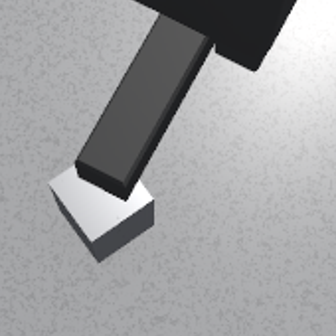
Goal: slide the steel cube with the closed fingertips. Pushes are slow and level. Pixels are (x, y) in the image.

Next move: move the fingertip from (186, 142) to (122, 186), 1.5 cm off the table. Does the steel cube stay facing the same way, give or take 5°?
Yes
